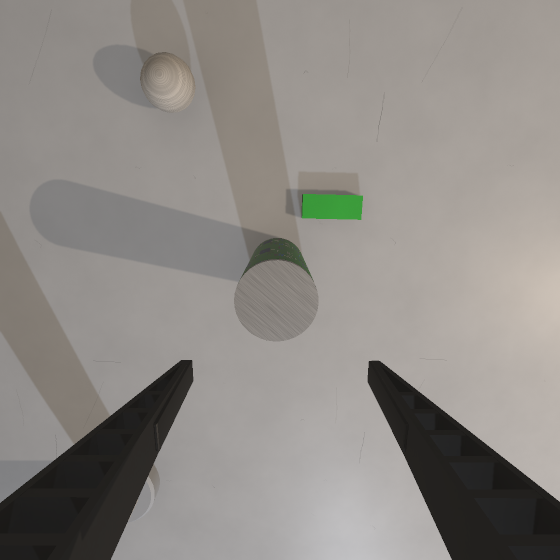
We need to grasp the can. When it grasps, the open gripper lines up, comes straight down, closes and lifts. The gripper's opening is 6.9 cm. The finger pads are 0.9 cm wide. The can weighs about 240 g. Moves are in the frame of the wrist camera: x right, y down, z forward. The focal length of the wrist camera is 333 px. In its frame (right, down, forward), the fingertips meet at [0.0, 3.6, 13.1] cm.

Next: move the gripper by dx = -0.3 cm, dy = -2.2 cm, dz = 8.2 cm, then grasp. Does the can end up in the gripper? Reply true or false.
true

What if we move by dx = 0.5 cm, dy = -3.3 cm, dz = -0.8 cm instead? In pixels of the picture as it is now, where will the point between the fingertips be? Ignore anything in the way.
[293, 287]

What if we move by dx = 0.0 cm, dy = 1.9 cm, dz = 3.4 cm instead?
[280, 390]

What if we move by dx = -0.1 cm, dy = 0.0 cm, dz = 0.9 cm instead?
[277, 364]

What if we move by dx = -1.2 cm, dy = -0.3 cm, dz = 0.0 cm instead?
[251, 363]
